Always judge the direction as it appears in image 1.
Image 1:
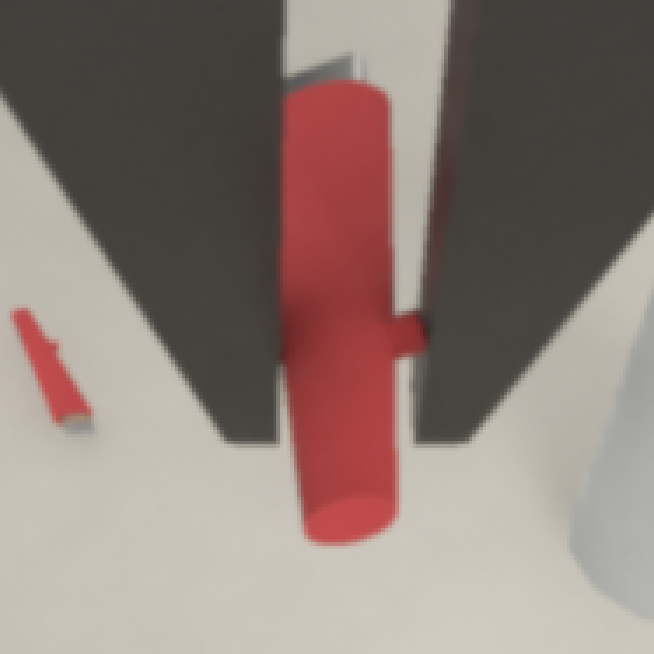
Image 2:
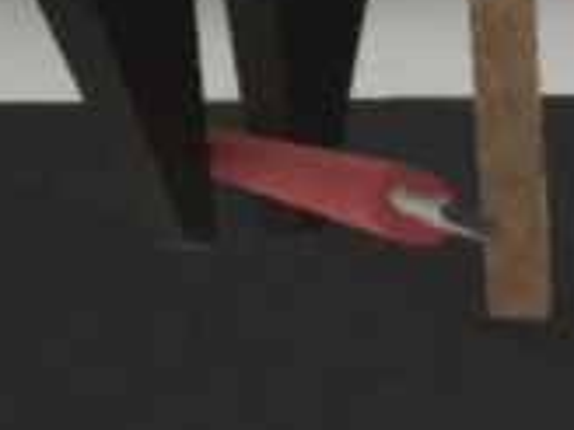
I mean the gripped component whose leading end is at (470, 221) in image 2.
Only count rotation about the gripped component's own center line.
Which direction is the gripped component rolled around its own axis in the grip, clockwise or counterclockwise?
Counterclockwise
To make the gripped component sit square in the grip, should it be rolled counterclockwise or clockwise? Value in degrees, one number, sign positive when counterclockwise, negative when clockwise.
-21
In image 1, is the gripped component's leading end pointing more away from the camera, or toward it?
Away
